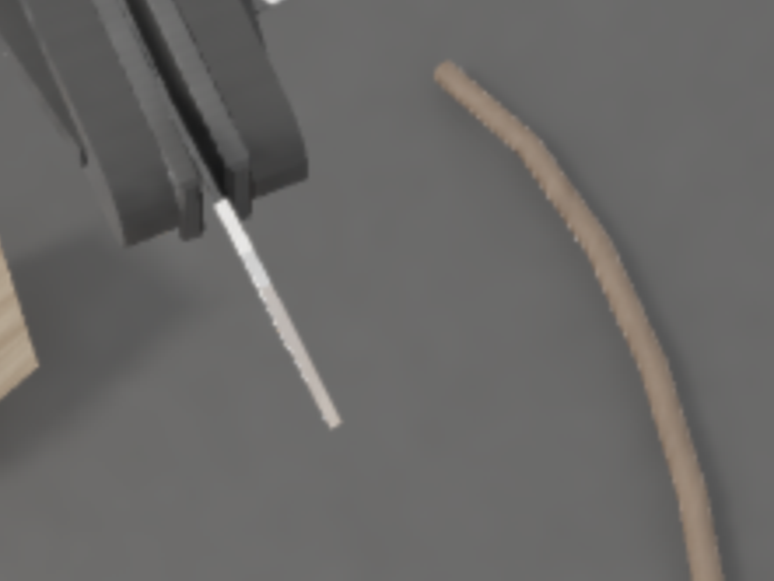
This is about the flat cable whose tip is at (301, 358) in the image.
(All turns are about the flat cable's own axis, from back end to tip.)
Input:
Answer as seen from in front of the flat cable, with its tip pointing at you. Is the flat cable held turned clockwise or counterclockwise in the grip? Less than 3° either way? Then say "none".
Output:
Counterclockwise
